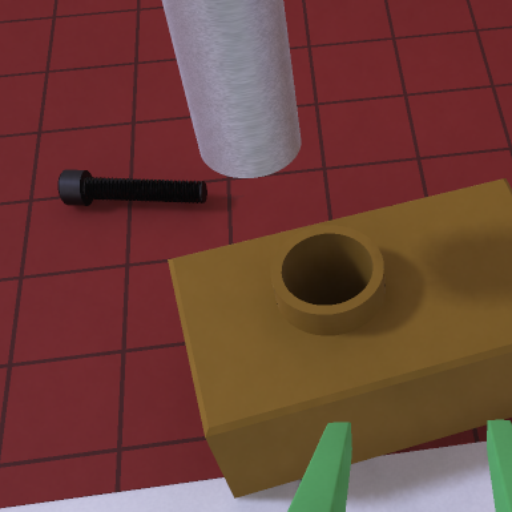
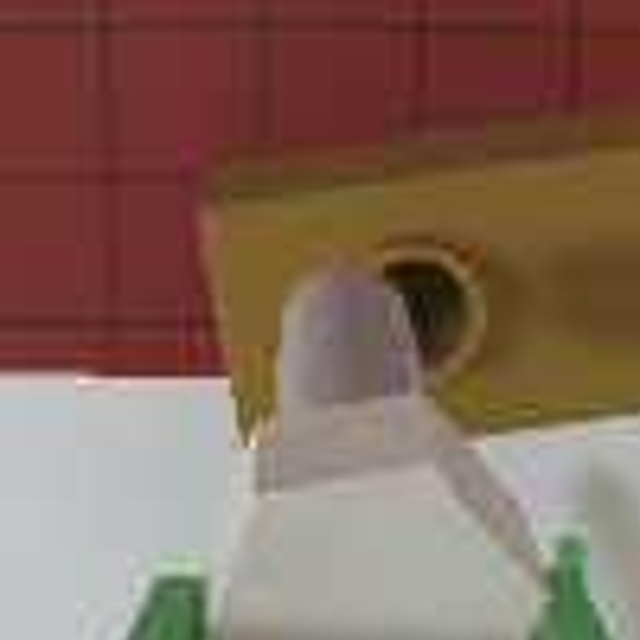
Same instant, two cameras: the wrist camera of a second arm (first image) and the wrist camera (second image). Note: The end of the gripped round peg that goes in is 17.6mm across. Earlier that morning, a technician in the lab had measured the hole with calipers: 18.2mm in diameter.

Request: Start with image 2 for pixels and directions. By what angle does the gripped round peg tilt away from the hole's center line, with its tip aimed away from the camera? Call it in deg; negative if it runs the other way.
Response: 3.6
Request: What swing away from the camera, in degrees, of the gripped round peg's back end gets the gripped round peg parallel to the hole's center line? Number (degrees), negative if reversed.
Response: 3.6
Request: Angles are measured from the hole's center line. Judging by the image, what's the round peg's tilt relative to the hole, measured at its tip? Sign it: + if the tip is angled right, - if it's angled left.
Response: -1.7°
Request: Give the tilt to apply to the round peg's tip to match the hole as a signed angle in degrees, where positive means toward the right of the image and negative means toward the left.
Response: +1.7°
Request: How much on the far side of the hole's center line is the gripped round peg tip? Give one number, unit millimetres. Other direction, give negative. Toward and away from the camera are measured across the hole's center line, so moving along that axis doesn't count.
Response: -8.0
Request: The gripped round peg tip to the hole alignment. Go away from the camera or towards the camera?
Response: away
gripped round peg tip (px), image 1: (250, 144)
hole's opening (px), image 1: (327, 268)
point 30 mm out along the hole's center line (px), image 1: (310, 158)
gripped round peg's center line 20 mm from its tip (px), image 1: (231, 42)
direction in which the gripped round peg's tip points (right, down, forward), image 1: [-0.02, 0.59, 0.81]
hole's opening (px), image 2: (412, 316)
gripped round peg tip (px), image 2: (346, 327)
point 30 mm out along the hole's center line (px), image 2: (419, 385)
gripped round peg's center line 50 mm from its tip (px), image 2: (356, 448)
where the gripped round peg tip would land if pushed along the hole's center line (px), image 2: (346, 268)
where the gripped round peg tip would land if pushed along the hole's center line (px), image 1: (274, 245)
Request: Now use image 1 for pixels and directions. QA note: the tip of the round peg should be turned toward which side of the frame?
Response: Right
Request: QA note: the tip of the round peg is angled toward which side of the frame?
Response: Left
